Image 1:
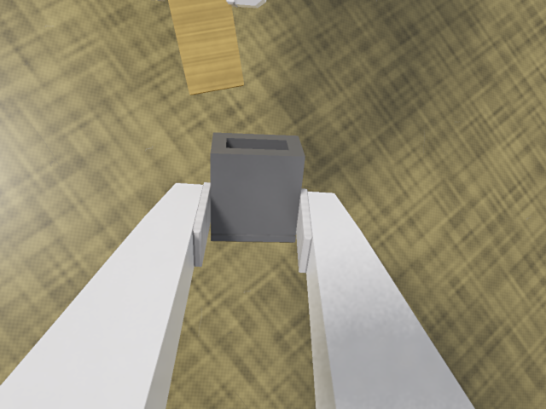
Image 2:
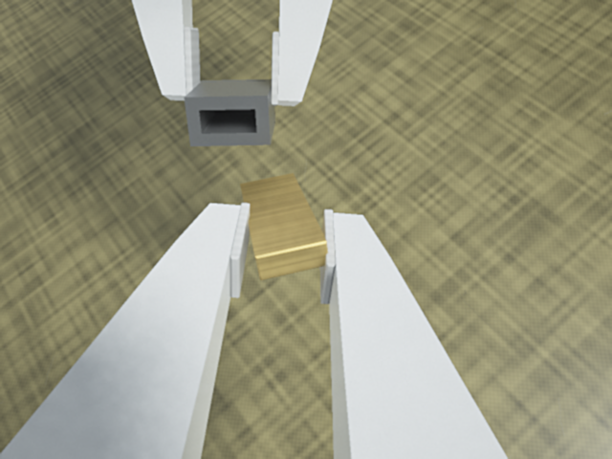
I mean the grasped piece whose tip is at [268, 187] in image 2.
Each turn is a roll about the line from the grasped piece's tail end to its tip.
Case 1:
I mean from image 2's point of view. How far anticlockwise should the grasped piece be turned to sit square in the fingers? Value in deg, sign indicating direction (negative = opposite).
-13
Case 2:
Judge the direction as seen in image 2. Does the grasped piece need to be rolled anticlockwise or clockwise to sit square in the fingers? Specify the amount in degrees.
13° clockwise
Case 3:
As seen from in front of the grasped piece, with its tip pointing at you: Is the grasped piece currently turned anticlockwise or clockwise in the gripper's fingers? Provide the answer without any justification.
clockwise
